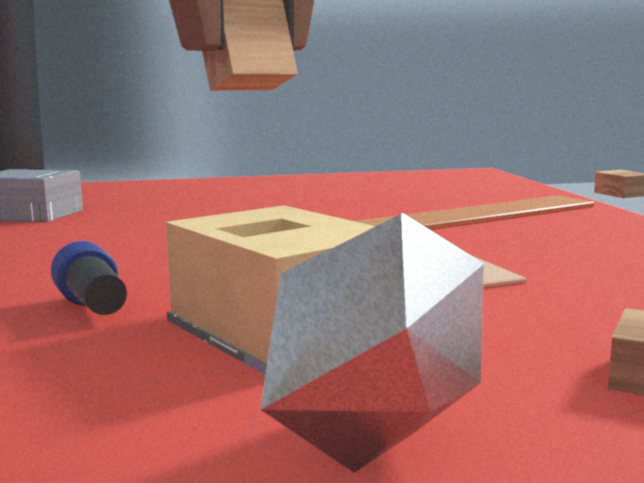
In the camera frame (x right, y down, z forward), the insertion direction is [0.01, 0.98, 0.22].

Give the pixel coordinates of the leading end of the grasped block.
(254, 82)
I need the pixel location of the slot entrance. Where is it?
(263, 227)
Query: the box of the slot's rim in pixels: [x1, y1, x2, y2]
[214, 218, 312, 237]
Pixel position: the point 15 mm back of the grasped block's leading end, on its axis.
(244, 35)
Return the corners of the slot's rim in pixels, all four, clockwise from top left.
(214, 228), (281, 218), (312, 226), (243, 237)
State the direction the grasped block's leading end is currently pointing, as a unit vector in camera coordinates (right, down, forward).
[0.20, 0.98, -0.06]
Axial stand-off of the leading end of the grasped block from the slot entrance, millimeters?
45.8 mm
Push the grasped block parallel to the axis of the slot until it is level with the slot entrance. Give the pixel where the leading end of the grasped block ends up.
(259, 230)
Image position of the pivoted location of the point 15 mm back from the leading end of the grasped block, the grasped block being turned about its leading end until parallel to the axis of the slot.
(252, 31)
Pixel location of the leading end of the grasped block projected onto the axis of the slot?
(259, 82)
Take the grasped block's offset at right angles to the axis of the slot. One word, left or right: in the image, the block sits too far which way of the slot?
left
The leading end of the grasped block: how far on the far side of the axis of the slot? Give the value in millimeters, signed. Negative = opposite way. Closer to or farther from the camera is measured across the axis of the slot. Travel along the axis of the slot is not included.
-4.2
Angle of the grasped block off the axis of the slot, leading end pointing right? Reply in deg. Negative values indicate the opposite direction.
10
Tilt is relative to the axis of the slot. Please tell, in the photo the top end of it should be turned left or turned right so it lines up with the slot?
right
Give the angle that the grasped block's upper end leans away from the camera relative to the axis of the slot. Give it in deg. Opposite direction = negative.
17
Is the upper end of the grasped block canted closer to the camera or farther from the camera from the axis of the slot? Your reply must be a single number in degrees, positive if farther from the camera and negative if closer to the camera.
17
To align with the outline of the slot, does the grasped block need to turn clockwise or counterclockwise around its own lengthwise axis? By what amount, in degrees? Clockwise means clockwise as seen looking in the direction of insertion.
1 deg clockwise
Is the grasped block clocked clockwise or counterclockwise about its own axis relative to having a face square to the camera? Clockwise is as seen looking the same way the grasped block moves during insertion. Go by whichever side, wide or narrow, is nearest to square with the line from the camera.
counterclockwise
